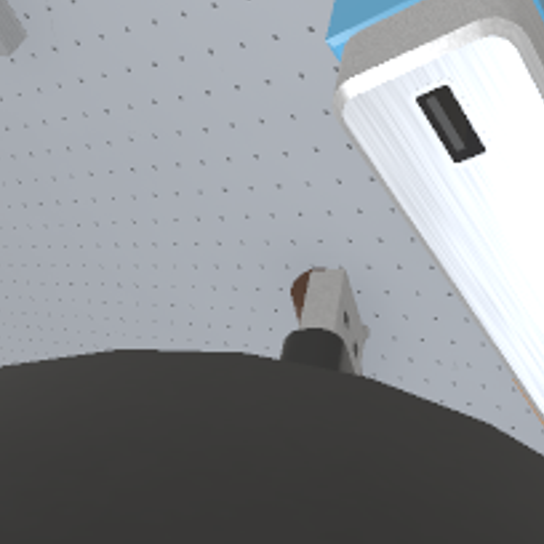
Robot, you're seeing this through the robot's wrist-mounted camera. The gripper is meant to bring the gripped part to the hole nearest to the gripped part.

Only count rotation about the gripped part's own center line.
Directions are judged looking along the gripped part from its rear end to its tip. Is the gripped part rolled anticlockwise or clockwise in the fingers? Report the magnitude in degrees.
16° anticlockwise
